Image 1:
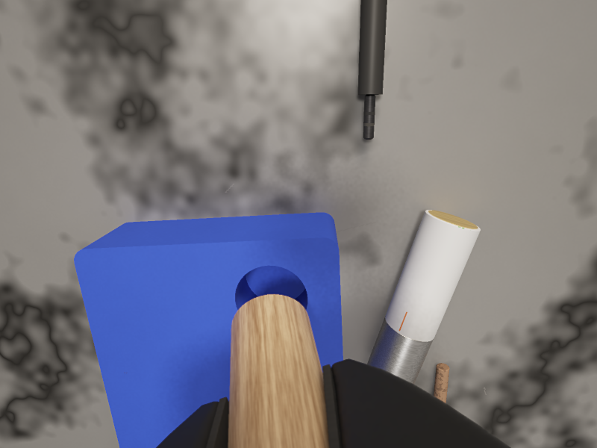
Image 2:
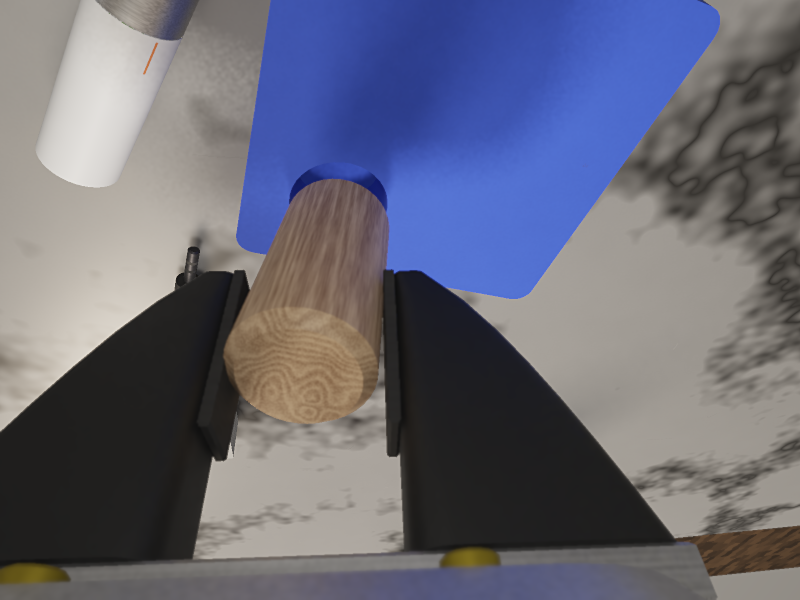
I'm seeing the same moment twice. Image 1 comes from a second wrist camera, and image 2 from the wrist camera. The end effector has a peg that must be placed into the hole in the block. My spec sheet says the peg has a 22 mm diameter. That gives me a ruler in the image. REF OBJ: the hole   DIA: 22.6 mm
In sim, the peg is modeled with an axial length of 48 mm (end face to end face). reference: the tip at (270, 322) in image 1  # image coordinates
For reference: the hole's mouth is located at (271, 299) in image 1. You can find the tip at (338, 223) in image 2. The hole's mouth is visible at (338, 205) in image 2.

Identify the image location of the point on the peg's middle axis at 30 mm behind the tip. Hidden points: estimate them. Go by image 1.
(280, 412)
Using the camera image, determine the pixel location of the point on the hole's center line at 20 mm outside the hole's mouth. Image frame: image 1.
(262, 336)
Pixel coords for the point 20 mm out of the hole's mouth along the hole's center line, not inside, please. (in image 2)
(339, 264)
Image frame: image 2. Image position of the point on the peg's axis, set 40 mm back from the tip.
(308, 342)
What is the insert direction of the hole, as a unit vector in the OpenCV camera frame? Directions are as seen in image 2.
[-0.09, -0.73, 0.68]
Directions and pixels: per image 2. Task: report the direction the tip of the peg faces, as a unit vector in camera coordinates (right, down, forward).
[0.02, -0.57, 0.82]
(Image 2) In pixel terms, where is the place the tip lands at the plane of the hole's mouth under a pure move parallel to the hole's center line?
(338, 197)
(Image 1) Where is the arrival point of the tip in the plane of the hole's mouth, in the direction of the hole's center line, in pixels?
(273, 305)
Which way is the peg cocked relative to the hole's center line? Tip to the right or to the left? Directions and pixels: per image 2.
right
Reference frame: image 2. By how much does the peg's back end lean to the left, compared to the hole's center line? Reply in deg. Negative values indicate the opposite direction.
7
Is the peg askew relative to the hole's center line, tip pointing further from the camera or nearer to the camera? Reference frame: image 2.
further
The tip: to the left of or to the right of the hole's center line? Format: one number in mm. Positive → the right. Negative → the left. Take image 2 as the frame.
-0.1
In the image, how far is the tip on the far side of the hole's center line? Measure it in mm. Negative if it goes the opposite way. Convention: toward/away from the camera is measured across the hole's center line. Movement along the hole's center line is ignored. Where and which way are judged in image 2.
-2.2
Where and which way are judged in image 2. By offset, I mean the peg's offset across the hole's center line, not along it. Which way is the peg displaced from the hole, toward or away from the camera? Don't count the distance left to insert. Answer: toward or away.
toward
